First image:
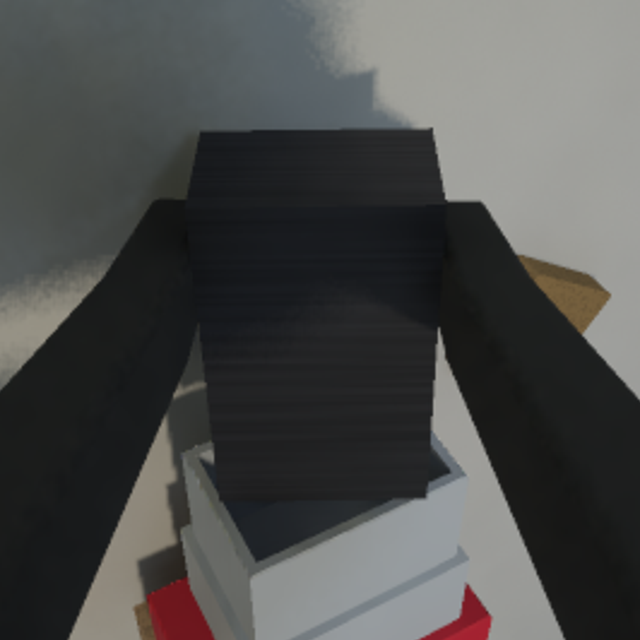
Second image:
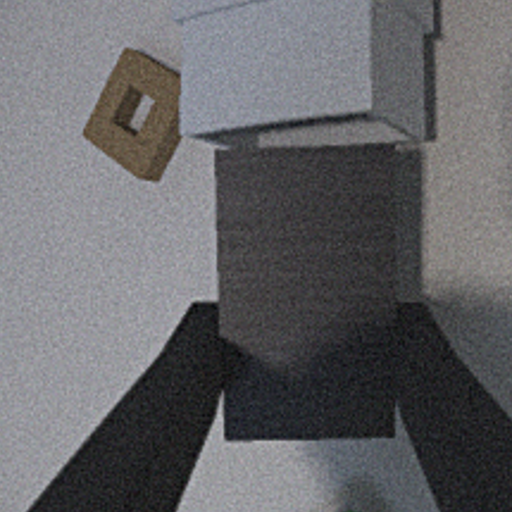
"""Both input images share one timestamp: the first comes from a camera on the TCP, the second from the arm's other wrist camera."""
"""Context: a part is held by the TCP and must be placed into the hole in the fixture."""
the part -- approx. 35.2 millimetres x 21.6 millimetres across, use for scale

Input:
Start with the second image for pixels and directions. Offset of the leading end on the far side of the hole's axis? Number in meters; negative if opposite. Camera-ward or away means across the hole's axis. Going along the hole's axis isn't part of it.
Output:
0.000
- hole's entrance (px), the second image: (304, 136)
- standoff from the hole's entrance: 0.003 m
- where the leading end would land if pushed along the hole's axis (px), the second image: (304, 135)
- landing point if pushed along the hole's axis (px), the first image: (323, 465)
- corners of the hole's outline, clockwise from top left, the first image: (196, 455), (380, 379), (452, 472), (256, 563)
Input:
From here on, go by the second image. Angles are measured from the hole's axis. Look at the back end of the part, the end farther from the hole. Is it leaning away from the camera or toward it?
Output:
Away
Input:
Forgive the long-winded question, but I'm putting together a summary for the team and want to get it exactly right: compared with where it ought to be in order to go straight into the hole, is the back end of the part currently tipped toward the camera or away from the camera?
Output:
Away
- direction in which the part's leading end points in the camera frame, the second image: [-0.02, -0.98, -0.19]
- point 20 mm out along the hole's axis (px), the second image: (304, 229)
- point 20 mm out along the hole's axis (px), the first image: (323, 390)
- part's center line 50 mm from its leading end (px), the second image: (309, 385)
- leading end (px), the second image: (304, 151)
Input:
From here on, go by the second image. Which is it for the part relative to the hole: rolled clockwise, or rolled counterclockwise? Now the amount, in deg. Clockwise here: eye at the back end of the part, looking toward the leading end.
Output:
clockwise, 28°
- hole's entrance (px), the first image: (323, 463)
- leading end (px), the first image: (323, 453)
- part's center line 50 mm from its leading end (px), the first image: (317, 218)
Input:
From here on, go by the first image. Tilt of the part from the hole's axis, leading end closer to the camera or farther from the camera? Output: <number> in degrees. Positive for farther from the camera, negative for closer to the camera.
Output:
-5
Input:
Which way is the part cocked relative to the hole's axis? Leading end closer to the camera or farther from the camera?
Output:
closer
